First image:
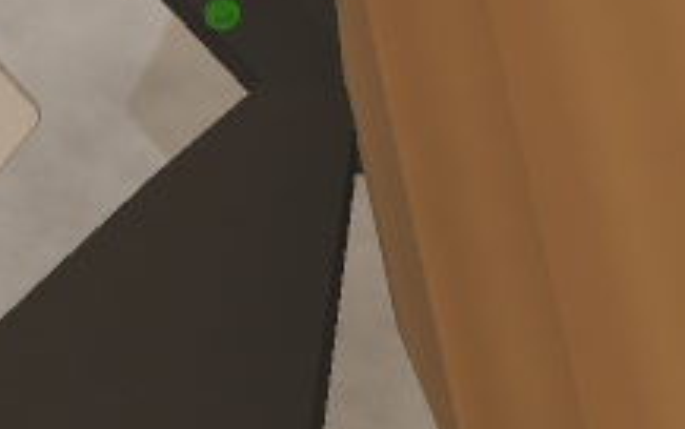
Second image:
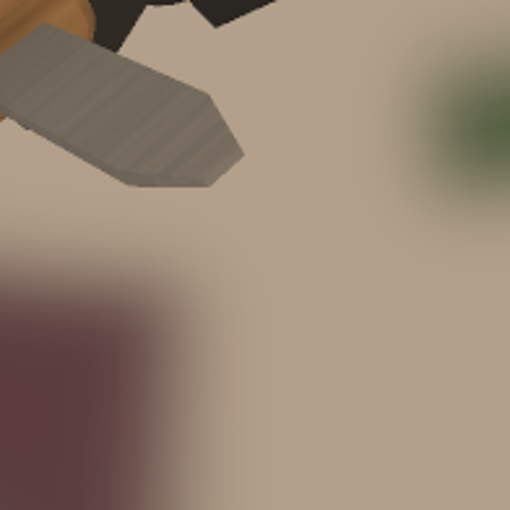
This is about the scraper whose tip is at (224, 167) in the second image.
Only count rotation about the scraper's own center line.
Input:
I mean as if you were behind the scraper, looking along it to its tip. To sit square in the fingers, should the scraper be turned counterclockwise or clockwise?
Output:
Clockwise
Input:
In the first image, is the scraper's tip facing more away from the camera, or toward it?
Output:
Away
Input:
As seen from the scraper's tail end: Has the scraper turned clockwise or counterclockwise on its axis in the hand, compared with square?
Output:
Counterclockwise
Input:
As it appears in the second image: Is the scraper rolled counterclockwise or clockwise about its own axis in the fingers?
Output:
Clockwise
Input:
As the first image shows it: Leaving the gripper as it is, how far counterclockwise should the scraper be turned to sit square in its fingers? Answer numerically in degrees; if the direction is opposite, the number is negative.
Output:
-17
